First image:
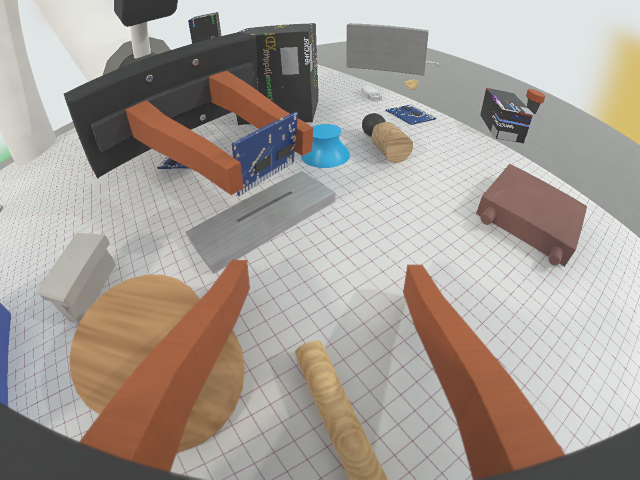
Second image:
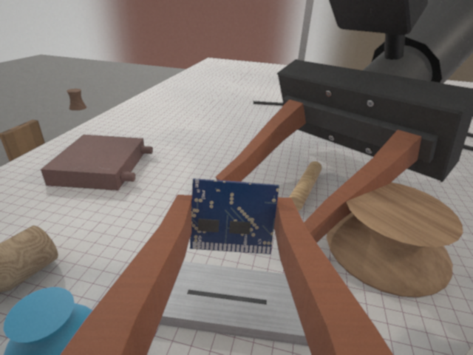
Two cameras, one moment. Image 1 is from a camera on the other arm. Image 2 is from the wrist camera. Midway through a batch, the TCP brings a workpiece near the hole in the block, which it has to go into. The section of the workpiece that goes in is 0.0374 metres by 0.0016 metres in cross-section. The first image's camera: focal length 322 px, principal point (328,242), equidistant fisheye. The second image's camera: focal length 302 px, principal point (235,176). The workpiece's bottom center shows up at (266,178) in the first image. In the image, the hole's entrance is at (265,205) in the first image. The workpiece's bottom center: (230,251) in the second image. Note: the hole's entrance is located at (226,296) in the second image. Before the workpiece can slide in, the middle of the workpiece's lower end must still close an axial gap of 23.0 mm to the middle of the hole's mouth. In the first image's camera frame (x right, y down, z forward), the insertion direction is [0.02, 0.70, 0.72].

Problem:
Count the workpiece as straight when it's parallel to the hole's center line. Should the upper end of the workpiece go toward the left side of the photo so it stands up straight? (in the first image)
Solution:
Yes
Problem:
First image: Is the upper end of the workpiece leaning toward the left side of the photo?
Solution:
No
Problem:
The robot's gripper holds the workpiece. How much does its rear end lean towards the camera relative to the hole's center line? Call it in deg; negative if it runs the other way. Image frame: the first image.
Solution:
13
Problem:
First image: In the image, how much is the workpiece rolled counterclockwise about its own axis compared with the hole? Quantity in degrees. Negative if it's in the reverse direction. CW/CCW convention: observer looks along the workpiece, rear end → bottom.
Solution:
6
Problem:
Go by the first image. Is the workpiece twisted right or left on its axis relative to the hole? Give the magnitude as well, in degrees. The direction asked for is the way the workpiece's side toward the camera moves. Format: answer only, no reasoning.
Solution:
Right, 6°
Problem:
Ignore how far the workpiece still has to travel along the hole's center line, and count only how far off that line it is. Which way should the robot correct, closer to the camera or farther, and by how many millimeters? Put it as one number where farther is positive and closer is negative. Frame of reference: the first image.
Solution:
+6.5 mm
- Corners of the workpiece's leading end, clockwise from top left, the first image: (237,195), (291,161), (293,163), (239,197)
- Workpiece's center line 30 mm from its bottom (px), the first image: (266,132)
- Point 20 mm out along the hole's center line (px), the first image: (259,177)
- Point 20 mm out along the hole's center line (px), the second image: (228,267)
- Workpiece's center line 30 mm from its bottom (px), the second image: (235,189)
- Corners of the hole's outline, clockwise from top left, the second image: (188,289), (266,299), (266,304), (186,294)
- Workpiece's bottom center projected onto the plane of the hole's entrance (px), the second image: (228,284)
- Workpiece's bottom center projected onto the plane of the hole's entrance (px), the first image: (272,211)
